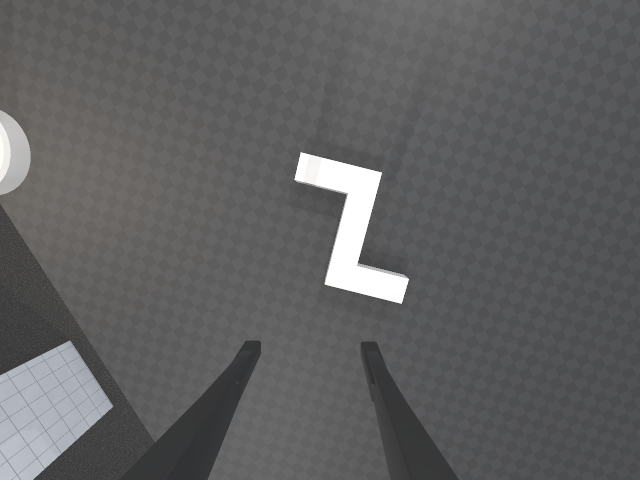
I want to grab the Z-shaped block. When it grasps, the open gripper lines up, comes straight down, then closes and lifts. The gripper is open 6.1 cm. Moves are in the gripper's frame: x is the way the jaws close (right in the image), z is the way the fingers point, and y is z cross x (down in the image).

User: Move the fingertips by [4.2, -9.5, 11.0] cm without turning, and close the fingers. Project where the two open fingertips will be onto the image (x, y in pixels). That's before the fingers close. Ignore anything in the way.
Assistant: [327, 200] and [389, 199]

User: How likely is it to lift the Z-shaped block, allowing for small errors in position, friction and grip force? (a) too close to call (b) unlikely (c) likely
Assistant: c

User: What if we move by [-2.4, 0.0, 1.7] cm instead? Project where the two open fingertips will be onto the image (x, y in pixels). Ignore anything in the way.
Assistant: [232, 333] and [321, 334]

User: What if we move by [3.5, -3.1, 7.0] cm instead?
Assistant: [320, 271] and [390, 271]
